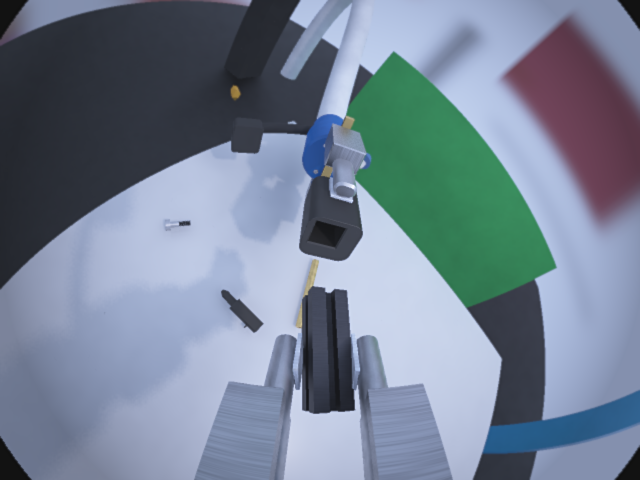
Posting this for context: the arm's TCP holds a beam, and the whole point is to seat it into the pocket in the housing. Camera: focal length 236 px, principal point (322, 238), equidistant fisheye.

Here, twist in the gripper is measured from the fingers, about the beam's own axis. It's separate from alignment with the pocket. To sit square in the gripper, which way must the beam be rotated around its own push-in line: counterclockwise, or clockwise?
It must be rotated counterclockwise, by 20 degrees.
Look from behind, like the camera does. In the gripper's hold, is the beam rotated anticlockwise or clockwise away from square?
It's rotated clockwise by 20 degrees.
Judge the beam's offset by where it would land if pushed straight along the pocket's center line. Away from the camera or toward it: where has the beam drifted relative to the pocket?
Away from it
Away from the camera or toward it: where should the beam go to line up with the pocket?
Toward it
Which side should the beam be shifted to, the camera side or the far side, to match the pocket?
The camera side, 2.8 mm.
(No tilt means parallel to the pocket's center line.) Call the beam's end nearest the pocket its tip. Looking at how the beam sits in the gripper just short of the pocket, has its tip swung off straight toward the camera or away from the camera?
Its tip has swung 8° toward the camera.
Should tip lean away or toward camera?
away
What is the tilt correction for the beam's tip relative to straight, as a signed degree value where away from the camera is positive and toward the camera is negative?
+8°
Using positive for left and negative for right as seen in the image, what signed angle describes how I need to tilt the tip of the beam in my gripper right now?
-3°
